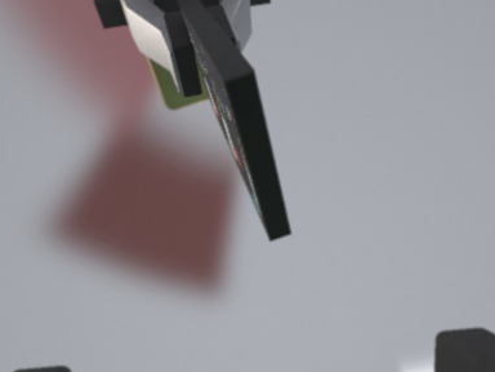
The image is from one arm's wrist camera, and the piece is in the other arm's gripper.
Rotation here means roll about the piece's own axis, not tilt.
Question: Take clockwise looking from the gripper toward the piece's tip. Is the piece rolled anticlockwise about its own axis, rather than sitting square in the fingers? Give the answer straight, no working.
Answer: No
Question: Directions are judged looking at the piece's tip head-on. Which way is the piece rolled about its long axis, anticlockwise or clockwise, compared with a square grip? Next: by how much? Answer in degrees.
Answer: Anticlockwise, 7°
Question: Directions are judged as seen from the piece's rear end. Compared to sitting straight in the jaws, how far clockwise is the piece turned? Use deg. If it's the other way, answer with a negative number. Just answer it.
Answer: 7
